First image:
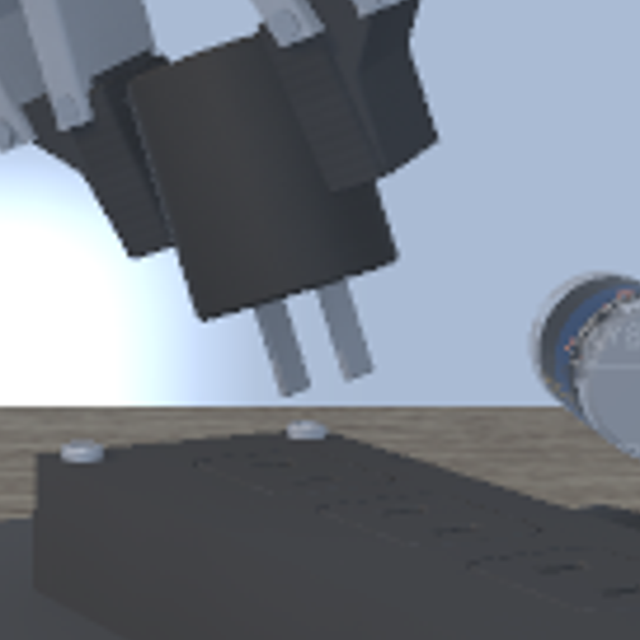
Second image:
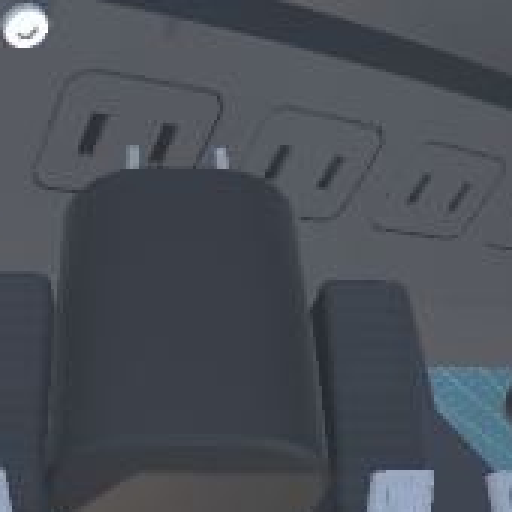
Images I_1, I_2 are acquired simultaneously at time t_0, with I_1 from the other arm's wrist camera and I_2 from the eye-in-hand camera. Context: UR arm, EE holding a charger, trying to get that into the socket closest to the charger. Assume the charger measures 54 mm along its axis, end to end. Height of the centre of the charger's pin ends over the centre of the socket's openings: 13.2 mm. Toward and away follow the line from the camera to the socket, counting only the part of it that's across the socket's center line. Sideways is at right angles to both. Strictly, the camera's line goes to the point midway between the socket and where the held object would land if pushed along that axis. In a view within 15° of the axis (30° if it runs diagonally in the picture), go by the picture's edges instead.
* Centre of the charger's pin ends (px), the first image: [328, 385]
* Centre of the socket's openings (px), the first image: [293, 470]
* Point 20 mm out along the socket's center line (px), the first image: [296, 342]
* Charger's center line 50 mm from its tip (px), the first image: [233, 79]
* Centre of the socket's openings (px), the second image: [129, 139]
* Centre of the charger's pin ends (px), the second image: [175, 160]
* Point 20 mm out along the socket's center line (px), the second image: [172, 216]
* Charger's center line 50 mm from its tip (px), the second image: [185, 466]
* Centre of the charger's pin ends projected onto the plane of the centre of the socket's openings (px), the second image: [146, 113]
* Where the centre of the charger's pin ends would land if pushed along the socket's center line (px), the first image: [325, 468]
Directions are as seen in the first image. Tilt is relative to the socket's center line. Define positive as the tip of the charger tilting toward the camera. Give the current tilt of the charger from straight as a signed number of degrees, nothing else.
6
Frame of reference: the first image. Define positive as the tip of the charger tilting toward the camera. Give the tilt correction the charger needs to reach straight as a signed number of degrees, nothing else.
-6
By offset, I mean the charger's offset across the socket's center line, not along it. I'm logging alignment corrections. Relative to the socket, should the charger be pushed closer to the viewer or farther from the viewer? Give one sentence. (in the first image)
It should be pushed closer to the viewer.
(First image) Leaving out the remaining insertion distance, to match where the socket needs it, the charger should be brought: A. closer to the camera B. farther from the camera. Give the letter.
A
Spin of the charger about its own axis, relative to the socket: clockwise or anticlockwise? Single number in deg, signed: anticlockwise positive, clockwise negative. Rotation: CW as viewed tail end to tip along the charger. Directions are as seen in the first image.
22
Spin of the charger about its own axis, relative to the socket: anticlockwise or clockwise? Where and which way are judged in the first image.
Anticlockwise
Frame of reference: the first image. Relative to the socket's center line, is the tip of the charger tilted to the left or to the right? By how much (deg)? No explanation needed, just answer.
Right, 19 degrees
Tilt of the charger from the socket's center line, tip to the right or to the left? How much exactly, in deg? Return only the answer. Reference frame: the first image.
Right, 19 degrees
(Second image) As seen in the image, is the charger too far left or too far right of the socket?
Too far right
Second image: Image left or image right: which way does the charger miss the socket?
Image right
